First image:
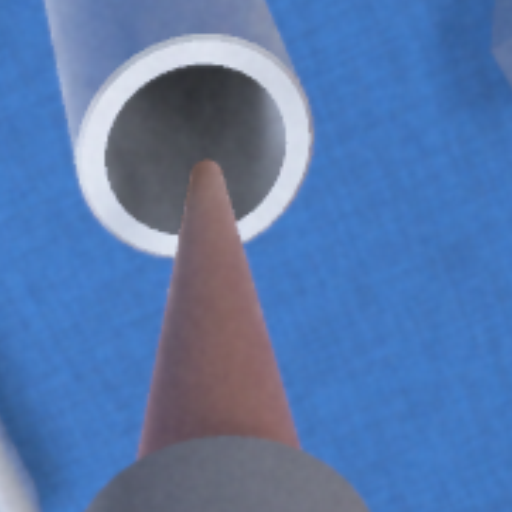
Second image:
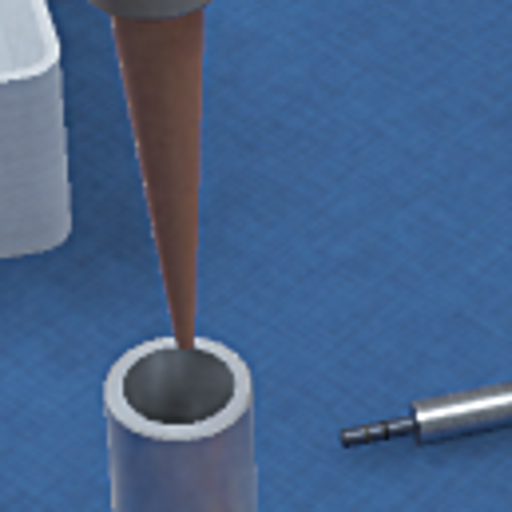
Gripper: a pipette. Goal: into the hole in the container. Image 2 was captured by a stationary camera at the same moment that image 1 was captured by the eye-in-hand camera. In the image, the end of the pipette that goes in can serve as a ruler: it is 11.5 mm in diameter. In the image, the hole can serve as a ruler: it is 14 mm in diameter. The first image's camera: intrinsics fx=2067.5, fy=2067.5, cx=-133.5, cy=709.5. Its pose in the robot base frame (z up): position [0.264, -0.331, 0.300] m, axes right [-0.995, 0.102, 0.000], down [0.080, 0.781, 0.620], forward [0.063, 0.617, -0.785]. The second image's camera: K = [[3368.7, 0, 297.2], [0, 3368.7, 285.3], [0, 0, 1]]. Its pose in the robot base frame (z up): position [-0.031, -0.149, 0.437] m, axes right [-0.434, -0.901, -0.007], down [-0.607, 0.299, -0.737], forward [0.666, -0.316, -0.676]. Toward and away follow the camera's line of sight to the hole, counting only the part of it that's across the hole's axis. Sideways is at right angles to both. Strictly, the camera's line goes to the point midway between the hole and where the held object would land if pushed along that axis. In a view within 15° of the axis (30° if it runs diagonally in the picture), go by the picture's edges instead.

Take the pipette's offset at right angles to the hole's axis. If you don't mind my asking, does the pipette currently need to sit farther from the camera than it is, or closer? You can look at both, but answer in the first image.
farther
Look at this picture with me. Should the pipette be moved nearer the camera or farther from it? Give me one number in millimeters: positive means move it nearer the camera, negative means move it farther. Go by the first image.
-1.0 mm
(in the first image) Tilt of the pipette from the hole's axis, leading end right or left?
Right
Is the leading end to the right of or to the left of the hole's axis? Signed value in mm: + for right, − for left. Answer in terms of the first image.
+0.3
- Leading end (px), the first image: [206, 174]
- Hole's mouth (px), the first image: [195, 152]
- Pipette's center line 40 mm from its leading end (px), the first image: [218, 453]
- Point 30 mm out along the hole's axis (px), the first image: [251, 337]
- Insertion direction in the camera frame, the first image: [0.00, -0.62, 0.78]
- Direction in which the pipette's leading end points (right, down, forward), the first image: [0.11, -0.62, 0.78]
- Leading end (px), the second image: [185, 344]
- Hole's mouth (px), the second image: [178, 385]
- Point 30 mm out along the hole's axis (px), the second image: [170, 202]
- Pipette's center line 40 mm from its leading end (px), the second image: [162, 69]
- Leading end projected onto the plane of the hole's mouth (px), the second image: [186, 382]
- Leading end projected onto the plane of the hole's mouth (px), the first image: [195, 139]
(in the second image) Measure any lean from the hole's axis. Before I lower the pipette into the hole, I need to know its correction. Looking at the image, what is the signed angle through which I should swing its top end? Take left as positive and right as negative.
-2°
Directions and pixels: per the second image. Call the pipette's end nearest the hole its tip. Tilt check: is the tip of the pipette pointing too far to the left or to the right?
right
